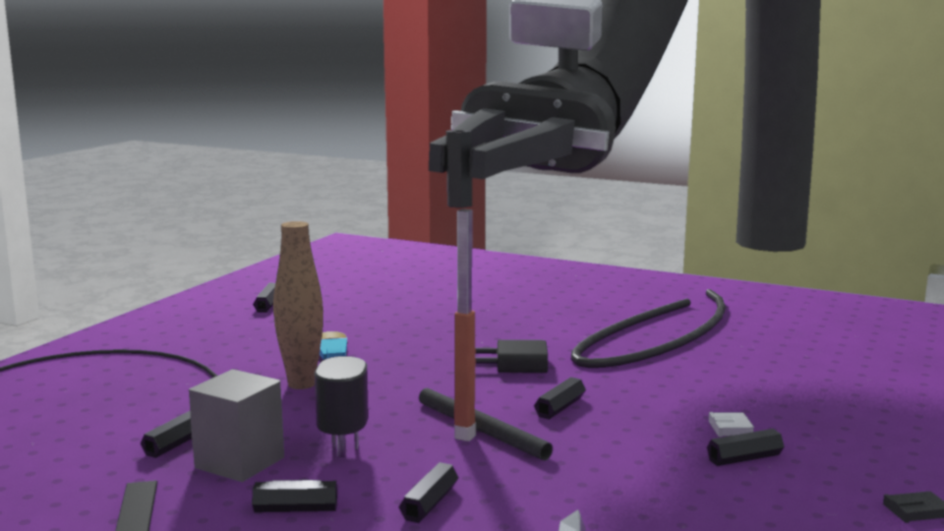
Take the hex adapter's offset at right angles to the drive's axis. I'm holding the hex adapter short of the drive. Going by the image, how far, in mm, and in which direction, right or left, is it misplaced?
2.6 mm, left
